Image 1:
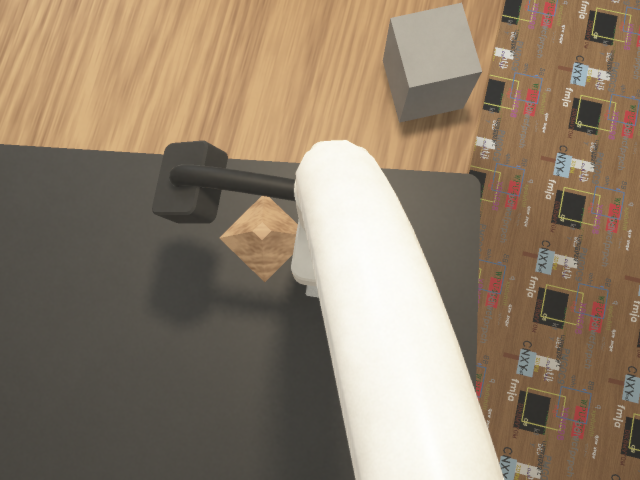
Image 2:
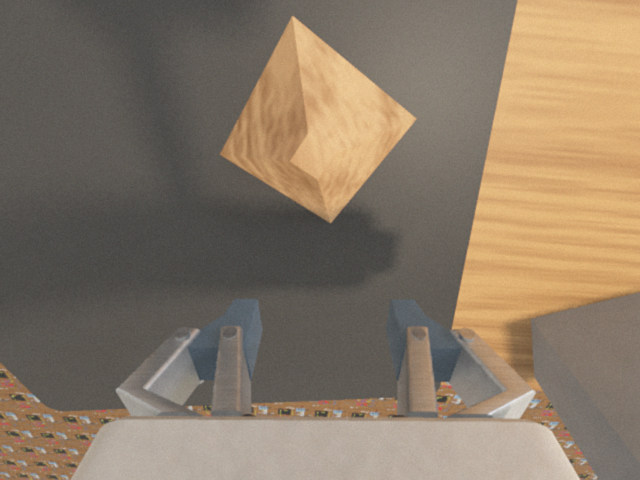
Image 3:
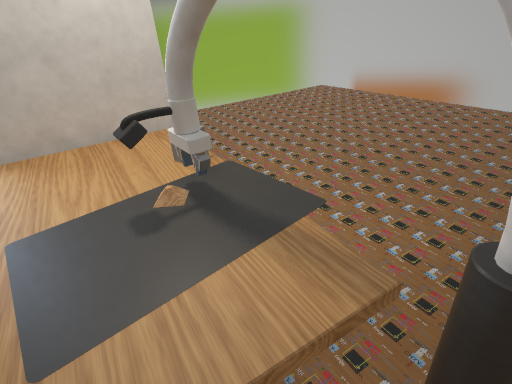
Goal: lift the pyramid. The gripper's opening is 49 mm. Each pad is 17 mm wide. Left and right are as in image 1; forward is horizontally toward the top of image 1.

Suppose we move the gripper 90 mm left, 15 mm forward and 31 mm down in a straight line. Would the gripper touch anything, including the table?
No.
